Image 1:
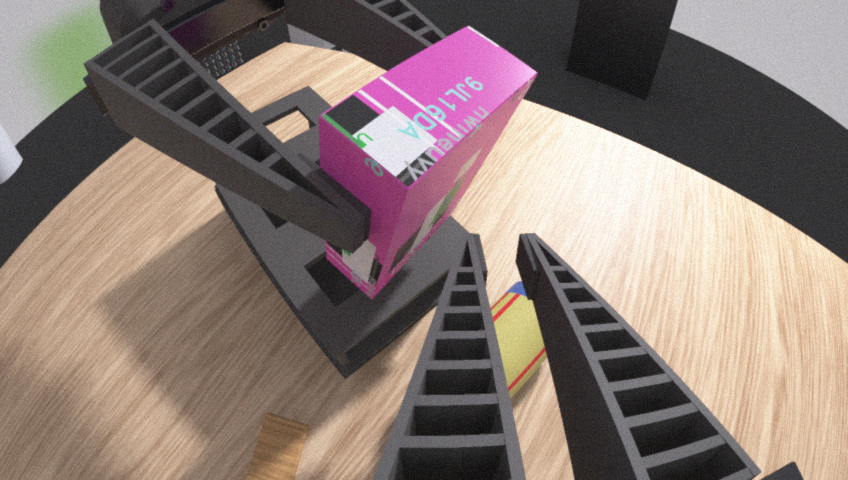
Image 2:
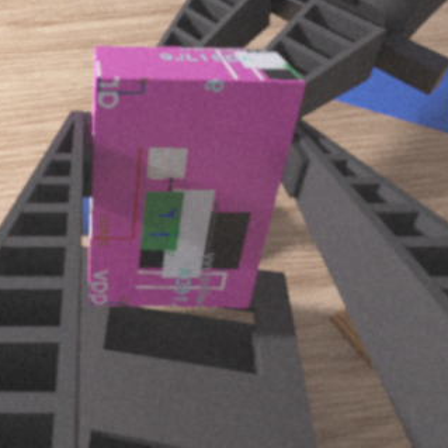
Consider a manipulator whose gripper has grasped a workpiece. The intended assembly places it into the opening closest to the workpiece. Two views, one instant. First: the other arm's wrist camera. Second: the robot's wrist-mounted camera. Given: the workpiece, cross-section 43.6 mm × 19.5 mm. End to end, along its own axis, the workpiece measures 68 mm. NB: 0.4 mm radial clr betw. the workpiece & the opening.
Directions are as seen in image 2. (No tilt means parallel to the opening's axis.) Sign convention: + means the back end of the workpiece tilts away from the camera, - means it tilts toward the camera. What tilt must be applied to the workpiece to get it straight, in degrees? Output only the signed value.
-10
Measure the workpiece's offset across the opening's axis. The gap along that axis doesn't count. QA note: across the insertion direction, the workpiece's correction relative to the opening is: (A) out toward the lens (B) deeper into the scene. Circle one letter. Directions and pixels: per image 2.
A
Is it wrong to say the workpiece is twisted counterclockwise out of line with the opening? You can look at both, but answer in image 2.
No
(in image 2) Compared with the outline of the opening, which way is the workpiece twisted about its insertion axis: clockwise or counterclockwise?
It's twisted counterclockwise.
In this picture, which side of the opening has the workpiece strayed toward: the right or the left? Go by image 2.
It has strayed toward the left.
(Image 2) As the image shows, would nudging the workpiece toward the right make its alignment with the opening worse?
No
